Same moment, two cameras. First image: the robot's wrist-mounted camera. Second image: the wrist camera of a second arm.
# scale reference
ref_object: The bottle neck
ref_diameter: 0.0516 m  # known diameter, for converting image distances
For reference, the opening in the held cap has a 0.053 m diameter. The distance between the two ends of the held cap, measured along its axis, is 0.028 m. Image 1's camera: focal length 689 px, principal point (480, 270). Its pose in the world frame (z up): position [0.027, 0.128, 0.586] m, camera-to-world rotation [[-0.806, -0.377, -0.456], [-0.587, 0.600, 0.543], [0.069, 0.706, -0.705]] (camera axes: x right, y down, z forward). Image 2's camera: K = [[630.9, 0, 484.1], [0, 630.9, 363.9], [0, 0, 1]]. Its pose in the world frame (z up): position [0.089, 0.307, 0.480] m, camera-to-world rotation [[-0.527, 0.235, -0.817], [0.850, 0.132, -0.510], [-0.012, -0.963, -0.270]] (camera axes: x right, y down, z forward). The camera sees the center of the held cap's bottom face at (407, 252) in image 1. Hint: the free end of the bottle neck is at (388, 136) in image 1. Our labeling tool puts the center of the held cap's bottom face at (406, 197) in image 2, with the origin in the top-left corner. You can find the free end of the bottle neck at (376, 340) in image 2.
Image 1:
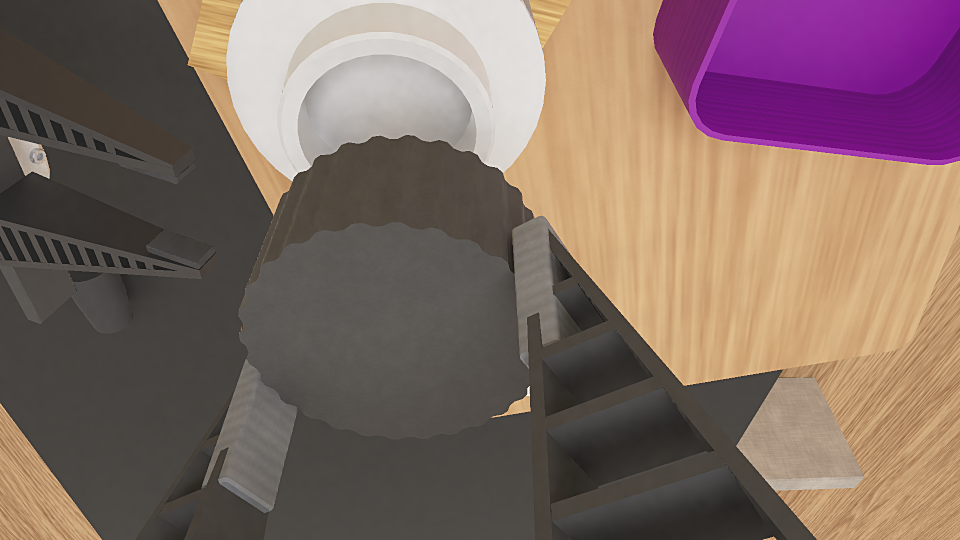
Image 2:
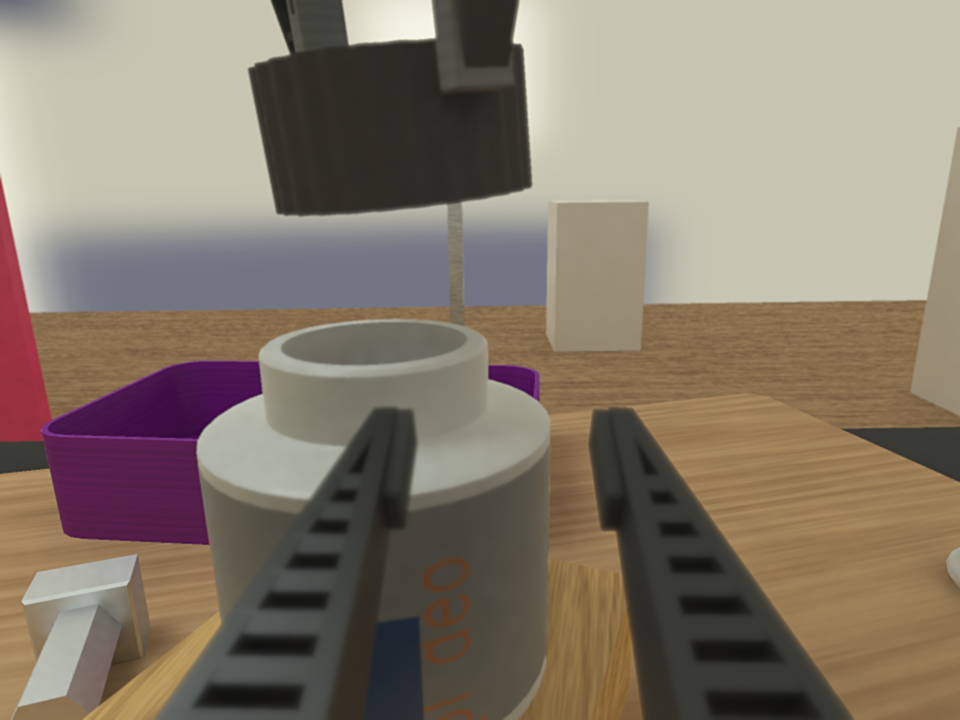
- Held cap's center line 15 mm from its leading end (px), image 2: (397, 126)
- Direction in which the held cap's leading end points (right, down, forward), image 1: [0.00, -0.65, 0.76]
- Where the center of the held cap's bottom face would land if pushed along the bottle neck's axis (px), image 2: (412, 335)
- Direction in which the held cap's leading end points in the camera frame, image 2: [0.09, 0.94, 0.34]

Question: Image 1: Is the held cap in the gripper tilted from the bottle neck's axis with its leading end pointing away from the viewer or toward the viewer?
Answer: Away

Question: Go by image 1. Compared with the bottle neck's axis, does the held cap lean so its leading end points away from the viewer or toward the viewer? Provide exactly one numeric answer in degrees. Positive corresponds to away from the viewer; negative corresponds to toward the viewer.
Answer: 4

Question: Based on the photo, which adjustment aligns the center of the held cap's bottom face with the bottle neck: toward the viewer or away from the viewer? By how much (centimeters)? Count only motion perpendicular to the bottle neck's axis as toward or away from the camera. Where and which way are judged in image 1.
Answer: 0.77 cm toward

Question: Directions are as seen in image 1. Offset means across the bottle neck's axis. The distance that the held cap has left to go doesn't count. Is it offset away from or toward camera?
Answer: Away
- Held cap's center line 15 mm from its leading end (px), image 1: (401, 299)

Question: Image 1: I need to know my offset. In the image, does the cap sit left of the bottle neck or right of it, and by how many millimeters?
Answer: Right of it, 5.0 mm

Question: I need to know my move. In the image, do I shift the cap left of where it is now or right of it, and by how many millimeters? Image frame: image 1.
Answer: Left of it, 5.0 mm
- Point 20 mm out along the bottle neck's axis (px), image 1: (385, 188)

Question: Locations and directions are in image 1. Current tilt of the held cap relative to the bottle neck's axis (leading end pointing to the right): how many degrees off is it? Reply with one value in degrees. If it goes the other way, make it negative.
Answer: 4

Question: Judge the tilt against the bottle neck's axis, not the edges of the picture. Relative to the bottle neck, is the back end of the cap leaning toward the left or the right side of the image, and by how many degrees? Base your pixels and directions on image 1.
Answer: Toward the left side, 4 degrees
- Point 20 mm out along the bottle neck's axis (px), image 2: (370, 253)
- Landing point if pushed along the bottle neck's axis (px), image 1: (408, 163)
